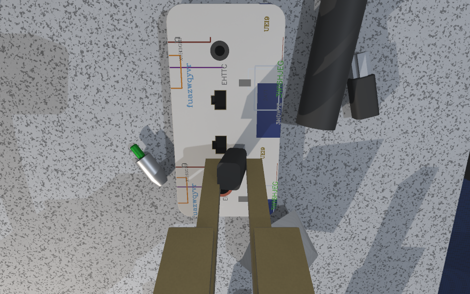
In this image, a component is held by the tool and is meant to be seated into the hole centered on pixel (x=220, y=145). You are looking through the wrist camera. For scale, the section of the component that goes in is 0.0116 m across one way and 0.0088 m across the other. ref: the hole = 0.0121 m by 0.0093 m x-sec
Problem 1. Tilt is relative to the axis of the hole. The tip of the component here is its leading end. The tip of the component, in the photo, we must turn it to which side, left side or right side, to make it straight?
left
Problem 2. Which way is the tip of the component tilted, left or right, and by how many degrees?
Right, 10 degrees
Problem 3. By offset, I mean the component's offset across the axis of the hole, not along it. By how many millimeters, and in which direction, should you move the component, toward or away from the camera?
4.3 mm toward the camera
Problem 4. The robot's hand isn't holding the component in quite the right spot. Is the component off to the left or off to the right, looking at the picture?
It's off to the right.
